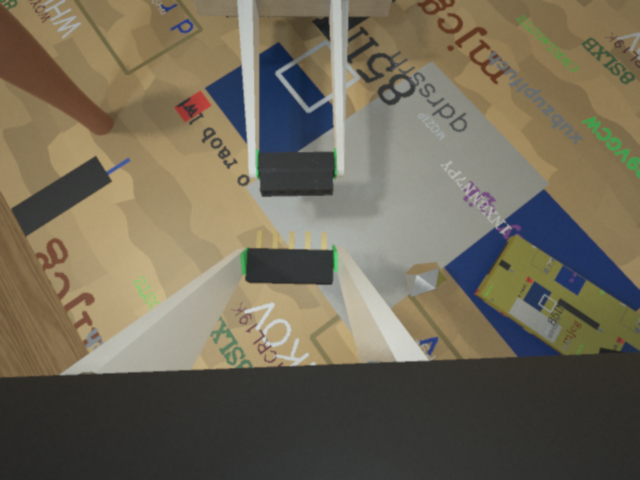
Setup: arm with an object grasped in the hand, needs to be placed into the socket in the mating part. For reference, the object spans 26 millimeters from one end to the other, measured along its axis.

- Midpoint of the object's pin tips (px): (292, 231)
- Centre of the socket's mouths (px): (297, 192)
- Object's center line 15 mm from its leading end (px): (290, 261)
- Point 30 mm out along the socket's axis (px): (297, 244)
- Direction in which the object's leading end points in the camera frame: [0.02, -0.96, 0.26]
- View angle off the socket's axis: 61 degrees
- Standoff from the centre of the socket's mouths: 25 mm
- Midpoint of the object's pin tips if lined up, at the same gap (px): (297, 235)
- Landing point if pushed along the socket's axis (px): (292, 188)
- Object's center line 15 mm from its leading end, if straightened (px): (292, 260)
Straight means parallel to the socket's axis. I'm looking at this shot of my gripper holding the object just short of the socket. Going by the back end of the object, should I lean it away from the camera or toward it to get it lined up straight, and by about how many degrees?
Toward the camera, 4°
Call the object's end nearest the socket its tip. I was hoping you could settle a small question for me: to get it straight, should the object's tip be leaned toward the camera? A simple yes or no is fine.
No
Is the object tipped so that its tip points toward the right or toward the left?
Its tip points toward the right.
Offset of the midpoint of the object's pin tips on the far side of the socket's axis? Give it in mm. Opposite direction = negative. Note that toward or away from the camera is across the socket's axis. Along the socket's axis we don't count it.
-5
